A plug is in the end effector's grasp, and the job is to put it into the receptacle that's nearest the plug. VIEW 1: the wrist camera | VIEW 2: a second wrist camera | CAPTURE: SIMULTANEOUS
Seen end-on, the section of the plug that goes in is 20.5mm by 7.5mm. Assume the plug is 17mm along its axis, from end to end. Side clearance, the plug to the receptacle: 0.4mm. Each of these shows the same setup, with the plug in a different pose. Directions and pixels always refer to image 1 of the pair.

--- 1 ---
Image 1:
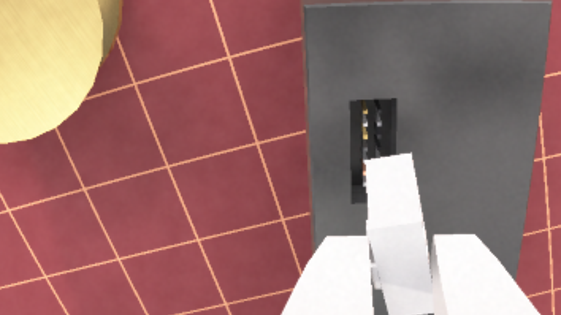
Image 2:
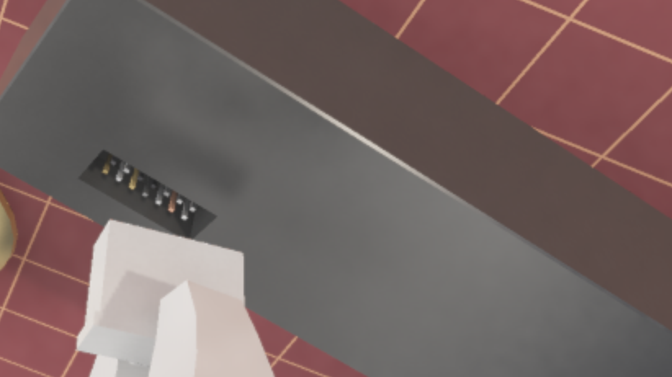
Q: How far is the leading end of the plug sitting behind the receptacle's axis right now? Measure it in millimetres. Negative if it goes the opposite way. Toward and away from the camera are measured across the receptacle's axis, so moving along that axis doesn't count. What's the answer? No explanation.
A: 4.6
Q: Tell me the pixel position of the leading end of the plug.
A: [397, 200]

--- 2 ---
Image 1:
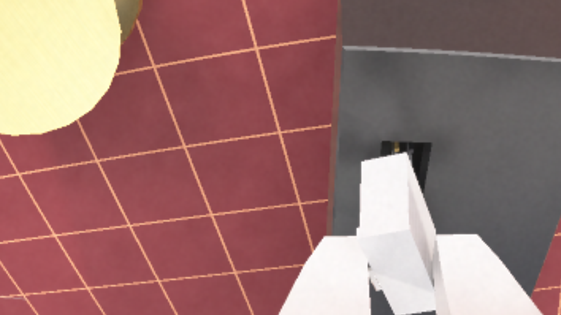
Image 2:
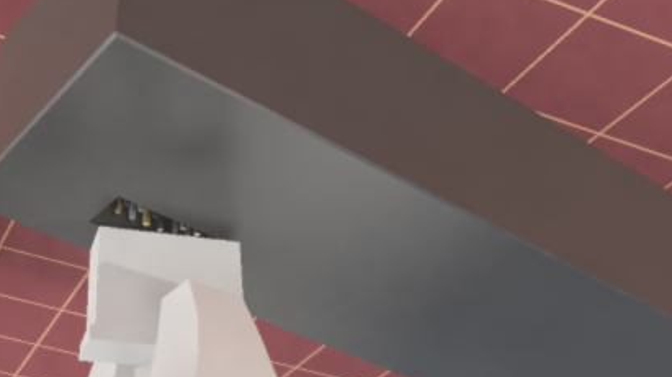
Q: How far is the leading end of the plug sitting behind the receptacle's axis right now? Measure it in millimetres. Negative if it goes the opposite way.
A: 0.1
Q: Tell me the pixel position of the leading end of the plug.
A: [400, 196]
